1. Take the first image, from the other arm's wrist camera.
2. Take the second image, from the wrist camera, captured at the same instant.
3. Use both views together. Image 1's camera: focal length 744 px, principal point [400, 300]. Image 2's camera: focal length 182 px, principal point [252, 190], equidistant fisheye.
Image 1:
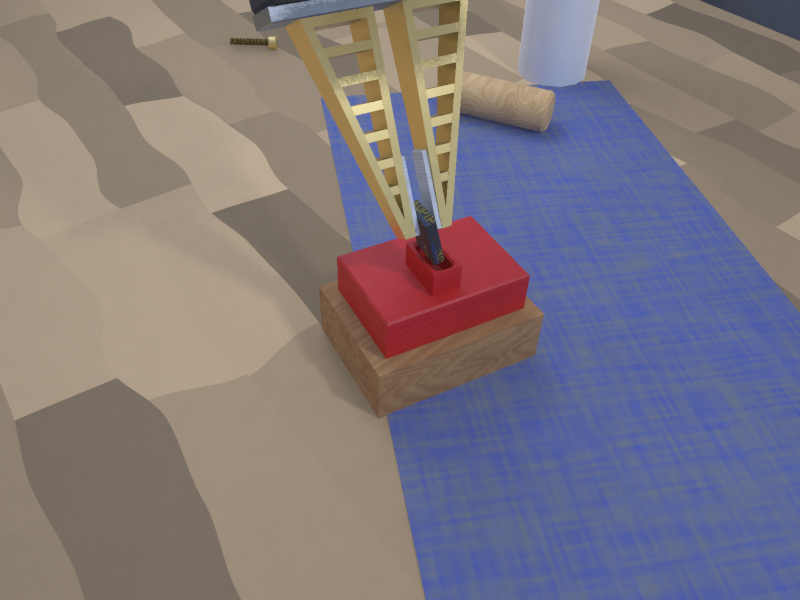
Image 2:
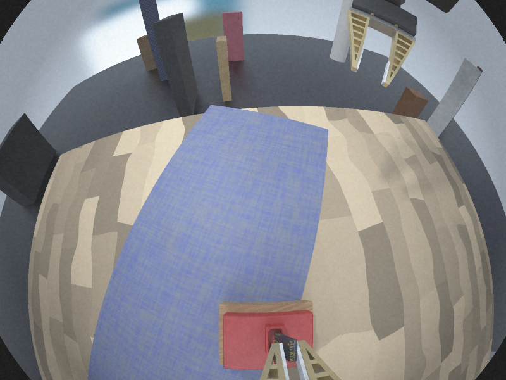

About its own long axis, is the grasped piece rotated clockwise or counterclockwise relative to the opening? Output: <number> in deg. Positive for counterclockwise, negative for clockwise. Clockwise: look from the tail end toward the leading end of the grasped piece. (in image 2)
0
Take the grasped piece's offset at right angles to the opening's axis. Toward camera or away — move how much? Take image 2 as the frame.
1 mm toward the camera.
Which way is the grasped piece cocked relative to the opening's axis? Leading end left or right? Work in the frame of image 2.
left
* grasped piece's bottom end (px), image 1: [430, 251]
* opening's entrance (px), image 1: [433, 254]
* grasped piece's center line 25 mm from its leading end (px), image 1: [421, 213]
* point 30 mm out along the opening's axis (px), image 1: [438, 198]
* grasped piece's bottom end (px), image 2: [277, 342]
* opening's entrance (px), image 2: [275, 341]
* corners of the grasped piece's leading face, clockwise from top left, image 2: [274, 333], [280, 332], [281, 351], [274, 352]
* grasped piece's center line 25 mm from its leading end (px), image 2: [293, 350]
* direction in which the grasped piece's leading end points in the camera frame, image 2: [-0.27, 0.52, 0.81]
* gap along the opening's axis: 1 mm
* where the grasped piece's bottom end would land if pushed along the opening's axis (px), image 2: [277, 342]
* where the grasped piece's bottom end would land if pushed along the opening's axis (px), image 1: [430, 253]
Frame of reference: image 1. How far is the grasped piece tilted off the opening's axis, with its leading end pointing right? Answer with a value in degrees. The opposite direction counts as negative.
+11
